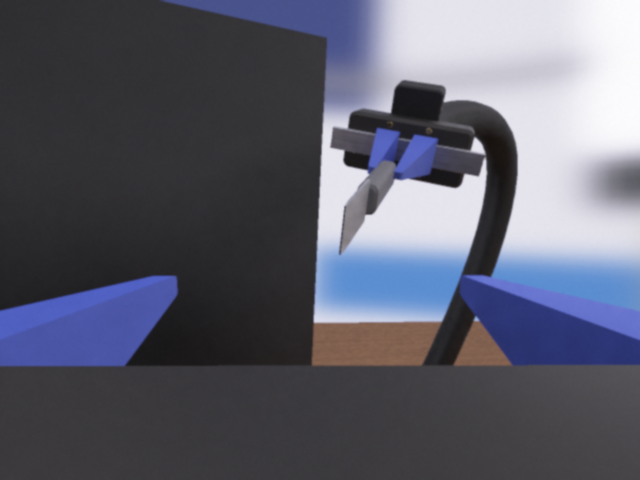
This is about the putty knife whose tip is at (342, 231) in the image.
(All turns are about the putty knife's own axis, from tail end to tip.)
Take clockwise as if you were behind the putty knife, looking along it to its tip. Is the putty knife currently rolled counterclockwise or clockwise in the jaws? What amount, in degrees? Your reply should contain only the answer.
2° clockwise
